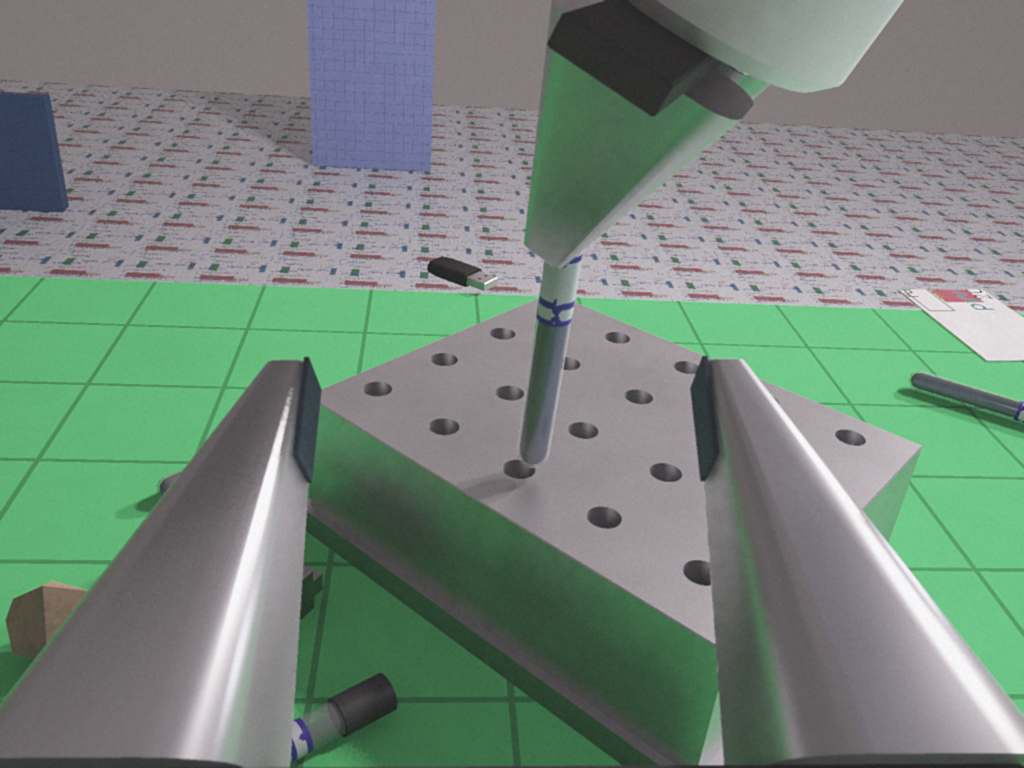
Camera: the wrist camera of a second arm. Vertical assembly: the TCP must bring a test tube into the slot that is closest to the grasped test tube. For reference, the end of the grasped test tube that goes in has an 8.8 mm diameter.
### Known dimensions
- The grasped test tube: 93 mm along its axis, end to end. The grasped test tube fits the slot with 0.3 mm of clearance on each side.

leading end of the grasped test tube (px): (531,464)
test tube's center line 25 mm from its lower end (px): (542,388)
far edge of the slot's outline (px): (520,459)
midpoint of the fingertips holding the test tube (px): (555,244)
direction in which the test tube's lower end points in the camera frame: [-0.11, 0.84, 0.53]
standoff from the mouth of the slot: 3.7 mm
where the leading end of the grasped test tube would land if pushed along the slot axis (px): (529,475)

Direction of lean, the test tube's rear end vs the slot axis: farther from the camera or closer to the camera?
closer

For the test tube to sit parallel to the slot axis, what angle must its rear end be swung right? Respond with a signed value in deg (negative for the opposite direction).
-2

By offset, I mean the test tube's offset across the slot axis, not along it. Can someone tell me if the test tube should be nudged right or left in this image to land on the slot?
It should be nudged left.

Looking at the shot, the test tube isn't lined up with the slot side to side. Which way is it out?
Right

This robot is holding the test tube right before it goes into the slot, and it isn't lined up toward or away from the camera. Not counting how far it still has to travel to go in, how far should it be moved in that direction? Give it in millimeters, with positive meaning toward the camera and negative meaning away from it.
-2.3 mm

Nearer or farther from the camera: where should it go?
farther
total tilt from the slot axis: 3°
